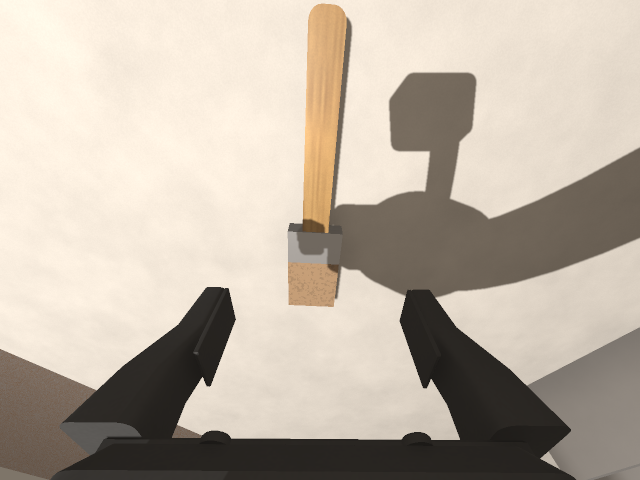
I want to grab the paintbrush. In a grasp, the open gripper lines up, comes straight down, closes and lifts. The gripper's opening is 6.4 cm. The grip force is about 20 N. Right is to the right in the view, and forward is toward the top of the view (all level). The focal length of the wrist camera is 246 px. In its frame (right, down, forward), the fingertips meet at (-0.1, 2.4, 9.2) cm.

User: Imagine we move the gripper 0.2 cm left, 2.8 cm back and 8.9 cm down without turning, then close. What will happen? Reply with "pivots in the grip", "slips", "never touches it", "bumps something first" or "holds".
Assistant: holds
